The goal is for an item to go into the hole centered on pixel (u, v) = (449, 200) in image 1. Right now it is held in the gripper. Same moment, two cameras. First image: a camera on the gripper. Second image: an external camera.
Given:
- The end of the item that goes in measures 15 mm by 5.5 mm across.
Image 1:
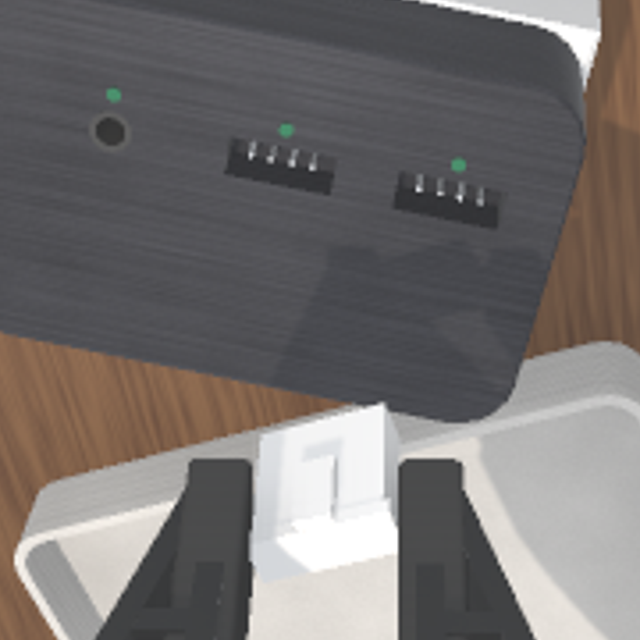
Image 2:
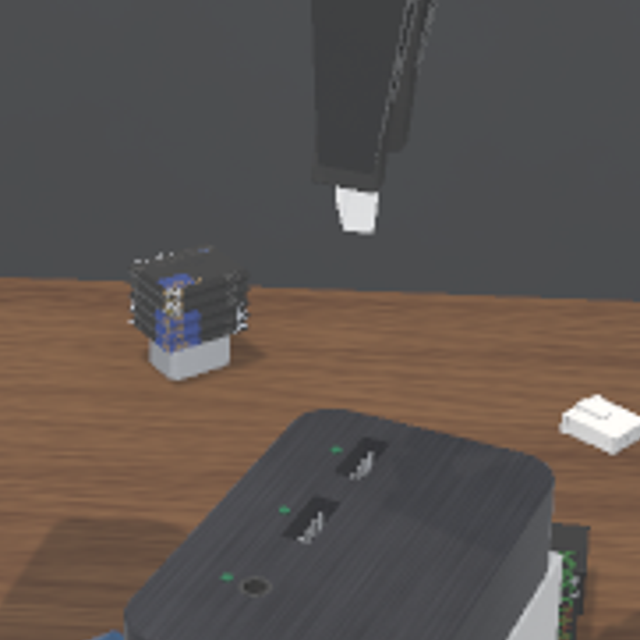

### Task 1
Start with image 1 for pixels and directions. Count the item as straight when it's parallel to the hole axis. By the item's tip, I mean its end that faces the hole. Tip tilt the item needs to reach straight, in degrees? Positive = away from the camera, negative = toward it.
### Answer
+5°
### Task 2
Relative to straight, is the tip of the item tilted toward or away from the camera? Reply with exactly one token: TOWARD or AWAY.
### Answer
TOWARD
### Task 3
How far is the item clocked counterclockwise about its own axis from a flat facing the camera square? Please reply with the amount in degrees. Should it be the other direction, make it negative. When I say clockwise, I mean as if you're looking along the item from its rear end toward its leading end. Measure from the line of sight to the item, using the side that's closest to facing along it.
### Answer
22
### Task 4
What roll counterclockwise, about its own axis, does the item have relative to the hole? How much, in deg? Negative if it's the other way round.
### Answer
30
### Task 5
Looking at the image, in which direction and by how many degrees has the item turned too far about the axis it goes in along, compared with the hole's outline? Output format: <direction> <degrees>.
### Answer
counterclockwise 30
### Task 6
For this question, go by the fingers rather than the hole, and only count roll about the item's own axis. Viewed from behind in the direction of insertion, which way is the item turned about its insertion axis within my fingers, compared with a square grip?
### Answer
Anticlockwise
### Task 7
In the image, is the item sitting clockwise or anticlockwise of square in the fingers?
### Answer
anticlockwise
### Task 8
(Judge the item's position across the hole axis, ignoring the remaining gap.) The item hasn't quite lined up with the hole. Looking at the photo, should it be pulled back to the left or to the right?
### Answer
It should be pulled back to the right.
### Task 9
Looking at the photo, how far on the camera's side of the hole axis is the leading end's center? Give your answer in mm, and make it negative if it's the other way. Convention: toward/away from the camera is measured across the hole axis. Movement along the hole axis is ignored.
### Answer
-0.8
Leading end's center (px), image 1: (330, 434)
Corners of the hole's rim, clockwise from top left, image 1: (400, 170), (507, 192), (497, 230), (391, 208)
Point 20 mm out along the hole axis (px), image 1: (443, 270)
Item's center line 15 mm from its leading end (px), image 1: (325, 524)
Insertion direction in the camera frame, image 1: [0.11, -0.62, 0.78]
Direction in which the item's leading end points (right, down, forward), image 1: [0.05, -0.69, 0.72]
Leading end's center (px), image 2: (353, 216)
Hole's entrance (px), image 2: (362, 457)
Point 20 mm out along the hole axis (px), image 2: (364, 371)
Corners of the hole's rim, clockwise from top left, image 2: (363, 436), (390, 443), (360, 480), (332, 473)
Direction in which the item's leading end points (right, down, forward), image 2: [-0.11, 0.91, 0.40]
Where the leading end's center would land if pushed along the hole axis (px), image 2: (348, 487)
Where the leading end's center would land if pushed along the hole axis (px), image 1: (369, 196)
